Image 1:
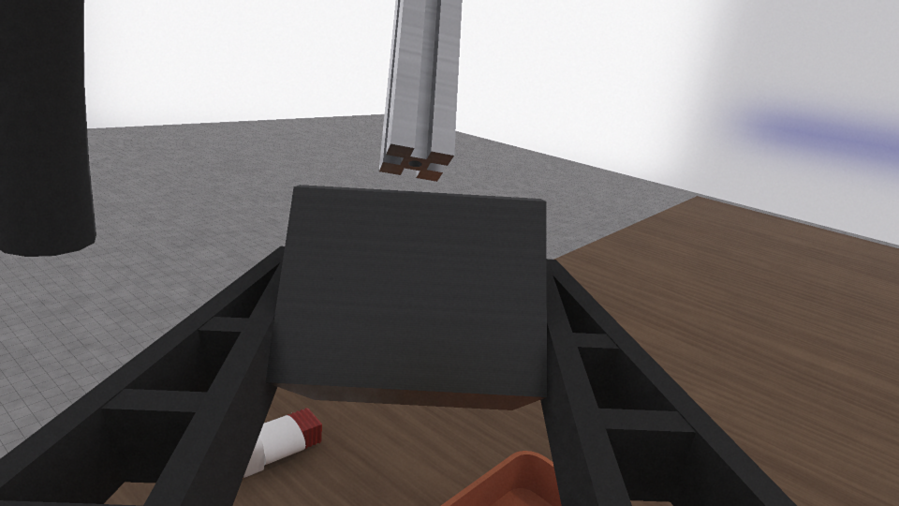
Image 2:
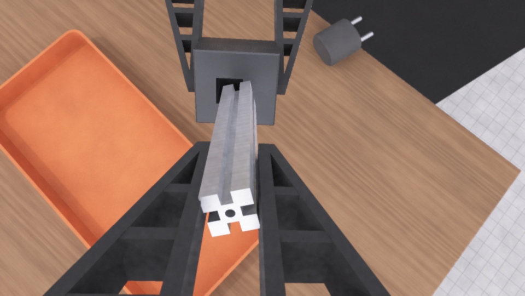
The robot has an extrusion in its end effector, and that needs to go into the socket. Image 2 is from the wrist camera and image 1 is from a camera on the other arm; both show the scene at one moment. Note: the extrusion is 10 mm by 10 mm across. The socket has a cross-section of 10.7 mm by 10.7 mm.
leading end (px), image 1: (415, 163)
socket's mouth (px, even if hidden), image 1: (438, 232)
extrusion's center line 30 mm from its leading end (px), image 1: (426, 10)
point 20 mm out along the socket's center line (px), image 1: (445, 120)
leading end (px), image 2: (239, 96)
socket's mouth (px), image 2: (229, 91)
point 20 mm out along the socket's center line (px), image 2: (226, 110)
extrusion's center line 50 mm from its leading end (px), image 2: (233, 168)
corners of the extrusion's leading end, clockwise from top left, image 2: (223, 86), (250, 80), (255, 105), (229, 111)
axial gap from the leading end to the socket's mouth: 10.6 mm
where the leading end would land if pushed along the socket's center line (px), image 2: (240, 87)
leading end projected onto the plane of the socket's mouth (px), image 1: (410, 226)
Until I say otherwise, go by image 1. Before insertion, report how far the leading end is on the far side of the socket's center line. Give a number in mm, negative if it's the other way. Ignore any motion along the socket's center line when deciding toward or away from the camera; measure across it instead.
-1.9
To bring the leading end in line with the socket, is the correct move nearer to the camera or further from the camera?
further
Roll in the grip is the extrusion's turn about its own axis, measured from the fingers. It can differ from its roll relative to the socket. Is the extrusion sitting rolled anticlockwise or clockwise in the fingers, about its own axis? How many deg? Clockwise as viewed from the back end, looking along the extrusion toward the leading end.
anticlockwise, 15°
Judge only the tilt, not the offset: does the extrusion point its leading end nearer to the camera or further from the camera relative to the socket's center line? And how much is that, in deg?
0°
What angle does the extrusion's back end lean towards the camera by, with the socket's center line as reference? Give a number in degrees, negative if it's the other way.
0
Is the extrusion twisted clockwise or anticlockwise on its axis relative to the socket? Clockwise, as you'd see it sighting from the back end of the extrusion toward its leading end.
anticlockwise
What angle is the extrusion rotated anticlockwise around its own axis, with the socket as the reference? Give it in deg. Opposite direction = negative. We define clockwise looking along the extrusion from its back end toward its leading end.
15
